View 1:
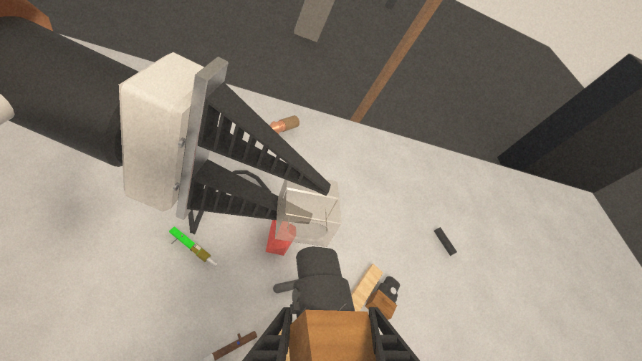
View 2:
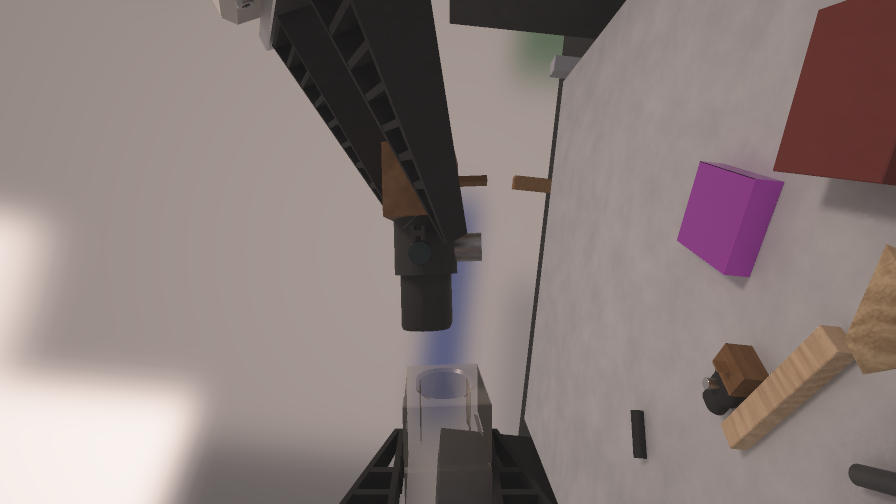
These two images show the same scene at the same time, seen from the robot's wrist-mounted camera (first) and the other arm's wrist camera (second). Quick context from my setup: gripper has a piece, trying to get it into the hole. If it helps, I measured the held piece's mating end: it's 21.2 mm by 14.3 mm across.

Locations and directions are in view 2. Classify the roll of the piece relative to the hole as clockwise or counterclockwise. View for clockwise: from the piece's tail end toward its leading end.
Clockwise
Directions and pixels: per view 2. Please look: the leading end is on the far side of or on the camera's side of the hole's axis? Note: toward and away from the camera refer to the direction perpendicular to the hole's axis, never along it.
Far side
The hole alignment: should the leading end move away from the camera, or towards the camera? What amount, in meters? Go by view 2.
0.0029 m towards
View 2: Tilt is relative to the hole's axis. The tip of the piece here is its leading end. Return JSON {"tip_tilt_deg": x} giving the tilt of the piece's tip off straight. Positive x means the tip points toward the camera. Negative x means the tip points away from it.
{"tip_tilt_deg": 7.3}
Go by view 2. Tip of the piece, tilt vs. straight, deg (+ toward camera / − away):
7.3°
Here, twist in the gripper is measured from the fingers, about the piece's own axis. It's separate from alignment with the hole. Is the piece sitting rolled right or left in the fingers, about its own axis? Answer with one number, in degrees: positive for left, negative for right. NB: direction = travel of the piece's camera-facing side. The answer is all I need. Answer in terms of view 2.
28.4
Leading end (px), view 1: [316, 254]
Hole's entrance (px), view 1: [307, 231]
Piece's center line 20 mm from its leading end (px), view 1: [323, 293]
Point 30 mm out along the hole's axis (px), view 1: [308, 284]
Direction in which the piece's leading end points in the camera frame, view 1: [-0.16, -0.73, 0.66]
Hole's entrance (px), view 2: [444, 382]
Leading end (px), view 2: [427, 326]
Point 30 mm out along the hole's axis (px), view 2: [442, 281]
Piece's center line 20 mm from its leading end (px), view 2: [426, 259]
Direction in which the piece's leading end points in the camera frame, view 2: [0.03, 1.00, -0.03]
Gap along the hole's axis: 0.0160 m
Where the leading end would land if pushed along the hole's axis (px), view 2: [429, 378]
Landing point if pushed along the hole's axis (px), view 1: [315, 228]
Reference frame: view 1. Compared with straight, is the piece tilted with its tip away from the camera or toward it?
It's tilted with its tip toward the camera.
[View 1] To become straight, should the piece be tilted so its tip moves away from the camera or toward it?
It should be tilted so its tip moves away from the camera.
